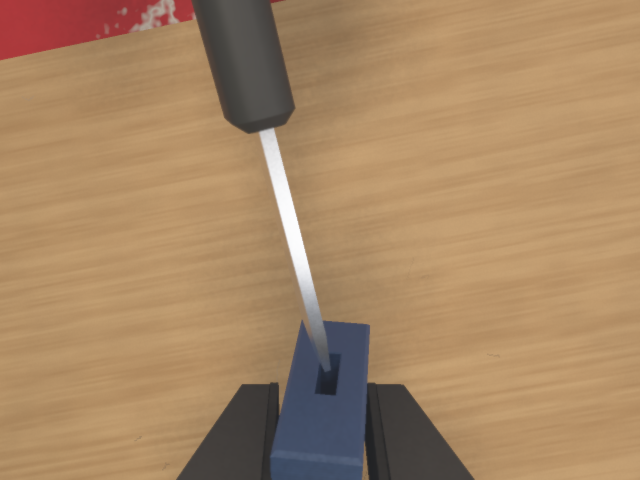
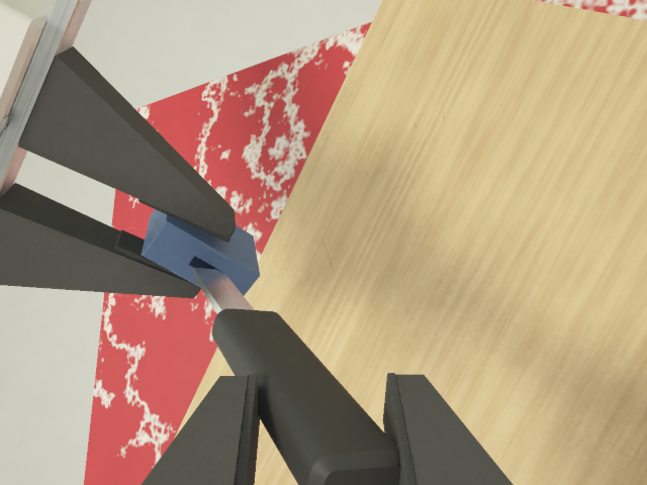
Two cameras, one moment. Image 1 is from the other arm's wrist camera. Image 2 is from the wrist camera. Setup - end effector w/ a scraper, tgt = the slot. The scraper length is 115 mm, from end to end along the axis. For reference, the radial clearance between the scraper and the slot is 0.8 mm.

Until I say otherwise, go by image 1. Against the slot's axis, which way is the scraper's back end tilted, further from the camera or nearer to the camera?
further

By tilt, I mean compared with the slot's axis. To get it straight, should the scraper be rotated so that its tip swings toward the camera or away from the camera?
Away from the camera

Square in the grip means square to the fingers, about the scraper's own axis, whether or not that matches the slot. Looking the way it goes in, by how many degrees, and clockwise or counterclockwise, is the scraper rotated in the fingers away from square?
It's rotated 14° clockwise away from square.

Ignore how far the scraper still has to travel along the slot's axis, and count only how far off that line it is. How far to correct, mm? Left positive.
-1.2 mm

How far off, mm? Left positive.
1.2 mm

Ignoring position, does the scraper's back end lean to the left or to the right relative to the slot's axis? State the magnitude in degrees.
left, 14°

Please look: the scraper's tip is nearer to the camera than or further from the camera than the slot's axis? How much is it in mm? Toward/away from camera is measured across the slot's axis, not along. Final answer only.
nearer, 1.0 mm

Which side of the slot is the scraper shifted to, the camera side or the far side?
The camera side, 1.0 mm.

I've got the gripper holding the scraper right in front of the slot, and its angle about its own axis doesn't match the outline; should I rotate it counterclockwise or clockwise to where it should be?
Rotate it 22° clockwise.

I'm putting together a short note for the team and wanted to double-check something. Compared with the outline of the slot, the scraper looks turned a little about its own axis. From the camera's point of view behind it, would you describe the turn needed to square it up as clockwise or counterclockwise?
Clockwise
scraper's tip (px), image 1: (322, 360)
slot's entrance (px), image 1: (328, 372)
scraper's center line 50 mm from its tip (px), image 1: (255, 105)
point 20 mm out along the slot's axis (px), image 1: (331, 287)
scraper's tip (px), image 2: (205, 270)
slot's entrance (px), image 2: (206, 269)
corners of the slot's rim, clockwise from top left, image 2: (194, 256), (224, 273), (217, 281), (188, 264)
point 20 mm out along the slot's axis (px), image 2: (206, 298)
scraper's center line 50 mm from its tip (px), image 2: (249, 329)
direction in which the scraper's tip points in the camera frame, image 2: [-0.41, -0.29, 0.87]
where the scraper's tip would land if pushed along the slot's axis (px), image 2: (205, 265)
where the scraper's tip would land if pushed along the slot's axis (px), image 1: (322, 375)

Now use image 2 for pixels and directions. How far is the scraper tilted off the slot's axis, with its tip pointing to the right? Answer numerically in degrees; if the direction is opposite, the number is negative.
-14

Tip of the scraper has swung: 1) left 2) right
1
